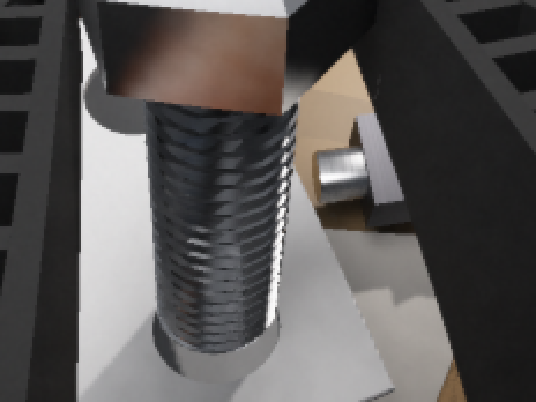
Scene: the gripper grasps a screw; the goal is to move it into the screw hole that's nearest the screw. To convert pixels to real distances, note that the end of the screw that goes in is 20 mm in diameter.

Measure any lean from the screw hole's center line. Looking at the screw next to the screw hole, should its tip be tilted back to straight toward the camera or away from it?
Its tip should be tilted back away from the camera.

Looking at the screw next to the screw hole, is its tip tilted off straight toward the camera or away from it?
Its tip is tilted off toward the camera.

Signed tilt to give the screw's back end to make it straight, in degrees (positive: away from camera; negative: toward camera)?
-9°

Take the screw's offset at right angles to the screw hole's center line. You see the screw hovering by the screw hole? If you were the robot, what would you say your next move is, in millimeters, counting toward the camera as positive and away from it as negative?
+2 mm

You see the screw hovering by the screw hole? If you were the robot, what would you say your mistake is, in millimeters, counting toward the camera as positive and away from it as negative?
-2 mm

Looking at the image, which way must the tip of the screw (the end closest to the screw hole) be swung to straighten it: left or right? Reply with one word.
left
